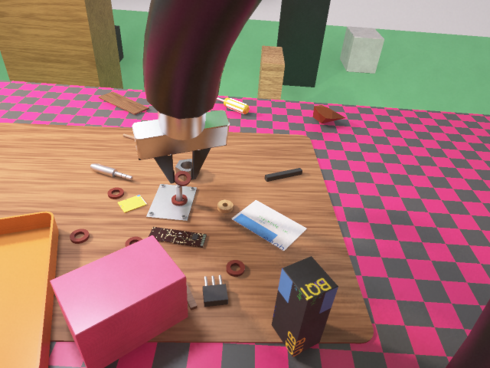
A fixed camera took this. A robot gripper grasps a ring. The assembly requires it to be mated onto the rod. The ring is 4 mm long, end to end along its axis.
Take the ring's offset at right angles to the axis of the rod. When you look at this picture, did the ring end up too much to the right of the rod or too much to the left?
right
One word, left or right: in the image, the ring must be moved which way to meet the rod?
left
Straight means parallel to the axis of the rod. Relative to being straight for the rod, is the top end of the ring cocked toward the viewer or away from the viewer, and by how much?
Toward the viewer, 21°
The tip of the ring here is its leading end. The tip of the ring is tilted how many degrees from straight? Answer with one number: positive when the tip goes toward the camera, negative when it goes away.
-21°
